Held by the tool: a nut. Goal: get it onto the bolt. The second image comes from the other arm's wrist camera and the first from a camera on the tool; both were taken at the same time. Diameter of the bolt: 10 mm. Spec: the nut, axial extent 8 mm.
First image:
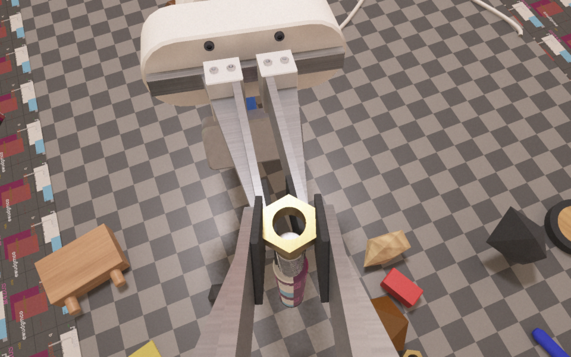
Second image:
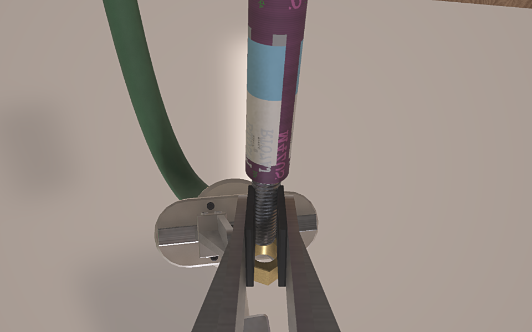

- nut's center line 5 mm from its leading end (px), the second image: x=263, y=259
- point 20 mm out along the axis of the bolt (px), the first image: x=289, y=229
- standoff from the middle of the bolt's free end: 3.1 mm
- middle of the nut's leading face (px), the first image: x=289, y=230
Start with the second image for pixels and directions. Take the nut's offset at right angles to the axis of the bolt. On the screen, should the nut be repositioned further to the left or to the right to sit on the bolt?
It should be repositioned further to the left.
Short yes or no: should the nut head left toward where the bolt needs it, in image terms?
Yes
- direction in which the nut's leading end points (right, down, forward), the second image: [0.05, -0.78, -0.62]
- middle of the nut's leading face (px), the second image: x=264, y=250
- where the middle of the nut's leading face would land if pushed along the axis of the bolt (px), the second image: x=264, y=245
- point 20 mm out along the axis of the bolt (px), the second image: x=260, y=269
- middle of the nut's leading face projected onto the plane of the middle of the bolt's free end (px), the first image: x=289, y=232
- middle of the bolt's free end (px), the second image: x=262, y=236
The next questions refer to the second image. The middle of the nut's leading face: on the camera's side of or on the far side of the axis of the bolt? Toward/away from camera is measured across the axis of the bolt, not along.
camera's side
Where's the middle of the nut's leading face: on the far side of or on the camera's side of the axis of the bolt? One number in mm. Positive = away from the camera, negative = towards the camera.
-4.3
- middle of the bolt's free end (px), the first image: x=289, y=246
